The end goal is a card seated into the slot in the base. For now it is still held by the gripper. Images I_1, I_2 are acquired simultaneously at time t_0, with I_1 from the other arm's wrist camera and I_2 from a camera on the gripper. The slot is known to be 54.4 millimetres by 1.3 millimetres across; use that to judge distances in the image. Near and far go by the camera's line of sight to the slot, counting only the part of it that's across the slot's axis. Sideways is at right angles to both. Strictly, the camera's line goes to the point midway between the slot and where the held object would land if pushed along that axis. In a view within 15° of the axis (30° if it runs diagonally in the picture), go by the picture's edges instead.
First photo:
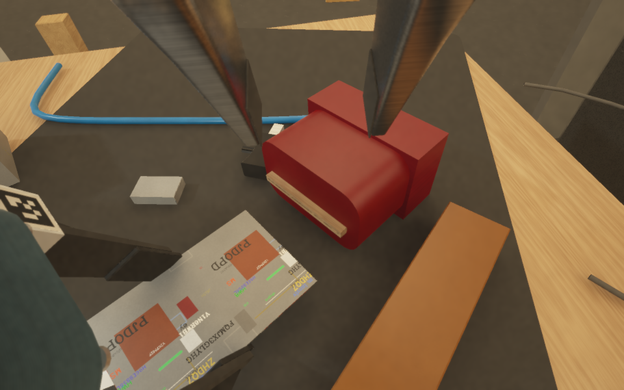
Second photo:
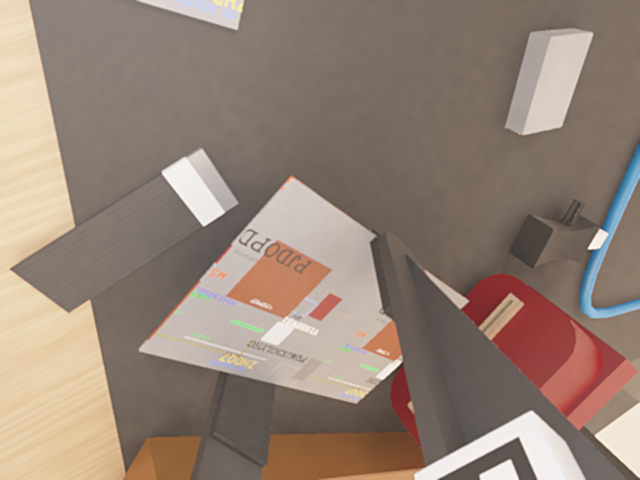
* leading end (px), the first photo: x=279, y=243
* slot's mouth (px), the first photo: x=300, y=204
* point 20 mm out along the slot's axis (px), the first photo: x=272, y=226
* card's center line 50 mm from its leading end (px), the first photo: x=191, y=313
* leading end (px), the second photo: x=409, y=353
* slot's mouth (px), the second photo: x=461, y=354
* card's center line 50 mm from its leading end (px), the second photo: x=316, y=313
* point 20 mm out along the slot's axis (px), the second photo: x=436, y=342
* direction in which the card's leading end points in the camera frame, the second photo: [0.64, 0.38, 0.67]
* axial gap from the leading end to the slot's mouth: 23 mm
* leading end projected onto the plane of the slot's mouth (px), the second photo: x=440, y=366
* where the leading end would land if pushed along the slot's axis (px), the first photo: x=312, y=216

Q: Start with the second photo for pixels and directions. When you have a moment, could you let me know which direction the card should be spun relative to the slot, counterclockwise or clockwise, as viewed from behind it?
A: Counterclockwise

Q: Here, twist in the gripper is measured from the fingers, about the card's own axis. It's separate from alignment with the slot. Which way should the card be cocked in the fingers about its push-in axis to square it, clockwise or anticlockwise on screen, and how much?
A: clockwise, 9°

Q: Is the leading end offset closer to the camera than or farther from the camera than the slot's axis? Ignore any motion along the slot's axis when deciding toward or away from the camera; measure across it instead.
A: farther

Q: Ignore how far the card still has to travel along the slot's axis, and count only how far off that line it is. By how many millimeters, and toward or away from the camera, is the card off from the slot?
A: 6 mm away from the camera.

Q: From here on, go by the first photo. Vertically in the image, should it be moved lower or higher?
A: Higher

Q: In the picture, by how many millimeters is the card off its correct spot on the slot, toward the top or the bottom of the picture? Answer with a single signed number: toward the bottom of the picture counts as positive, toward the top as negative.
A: +9 mm
